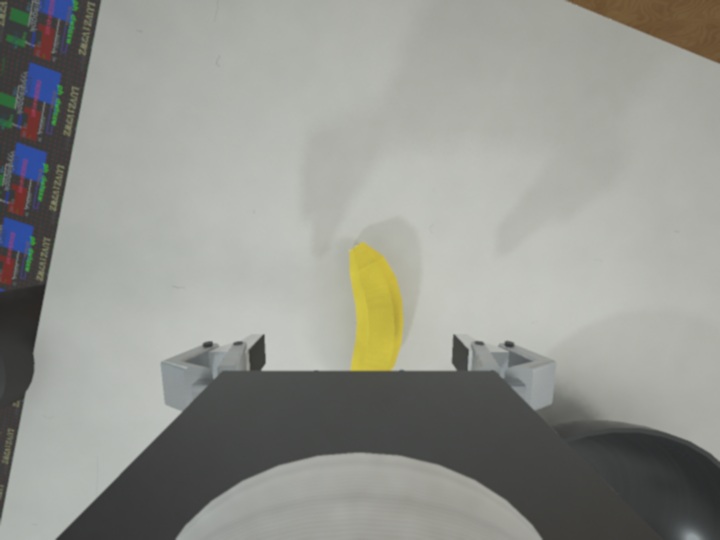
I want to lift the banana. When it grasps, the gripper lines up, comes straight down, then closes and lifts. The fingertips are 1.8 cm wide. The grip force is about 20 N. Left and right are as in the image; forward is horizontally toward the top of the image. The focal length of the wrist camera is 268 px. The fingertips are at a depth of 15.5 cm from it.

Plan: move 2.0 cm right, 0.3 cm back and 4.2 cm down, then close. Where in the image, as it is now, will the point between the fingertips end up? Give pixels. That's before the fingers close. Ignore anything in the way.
(386, 328)

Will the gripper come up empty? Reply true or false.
false

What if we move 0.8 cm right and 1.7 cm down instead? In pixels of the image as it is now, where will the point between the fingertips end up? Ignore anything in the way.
(370, 337)

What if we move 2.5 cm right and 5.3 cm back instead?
(400, 431)
